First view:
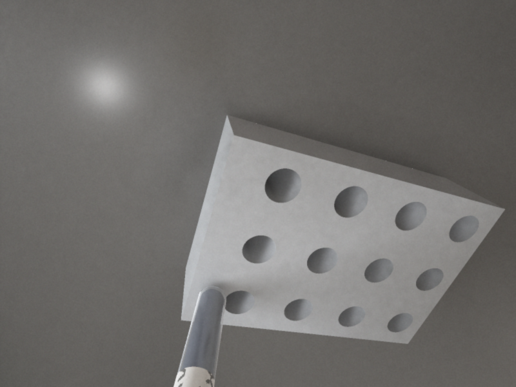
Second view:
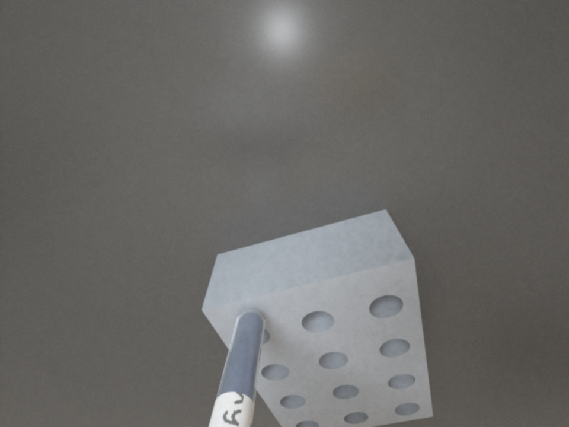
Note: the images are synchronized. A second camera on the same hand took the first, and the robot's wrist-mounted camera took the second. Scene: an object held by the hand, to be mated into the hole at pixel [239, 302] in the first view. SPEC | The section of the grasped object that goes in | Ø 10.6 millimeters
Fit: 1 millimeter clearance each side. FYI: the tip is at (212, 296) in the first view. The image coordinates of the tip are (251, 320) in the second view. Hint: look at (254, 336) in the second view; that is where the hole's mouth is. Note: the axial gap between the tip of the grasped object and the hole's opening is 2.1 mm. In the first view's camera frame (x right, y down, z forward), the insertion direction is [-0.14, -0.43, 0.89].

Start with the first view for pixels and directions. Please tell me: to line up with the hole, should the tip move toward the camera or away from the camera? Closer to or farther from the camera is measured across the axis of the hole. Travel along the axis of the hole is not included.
away
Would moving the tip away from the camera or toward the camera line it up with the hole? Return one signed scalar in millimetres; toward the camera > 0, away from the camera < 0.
-7.3
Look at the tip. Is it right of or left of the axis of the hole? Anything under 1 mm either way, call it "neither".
left
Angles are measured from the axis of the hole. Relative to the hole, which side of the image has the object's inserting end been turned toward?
Right
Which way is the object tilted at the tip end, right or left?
Right
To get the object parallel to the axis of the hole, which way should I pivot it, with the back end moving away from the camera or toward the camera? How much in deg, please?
away, 4°
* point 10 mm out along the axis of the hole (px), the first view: (241, 322)
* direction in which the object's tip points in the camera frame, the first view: [0.02, -0.38, 0.92]
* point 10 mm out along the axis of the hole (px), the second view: (252, 359)
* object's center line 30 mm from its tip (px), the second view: (237, 393)
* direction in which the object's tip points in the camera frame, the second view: [0.02, -0.38, 0.92]
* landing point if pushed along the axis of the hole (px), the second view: (251, 315)
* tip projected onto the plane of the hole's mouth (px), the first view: (212, 292)
